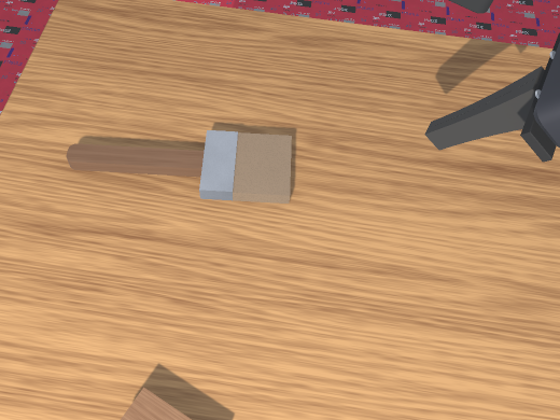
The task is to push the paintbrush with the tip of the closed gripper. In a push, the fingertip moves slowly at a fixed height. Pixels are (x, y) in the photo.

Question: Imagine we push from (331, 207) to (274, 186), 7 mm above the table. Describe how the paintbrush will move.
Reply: It slides along with almost no turn.
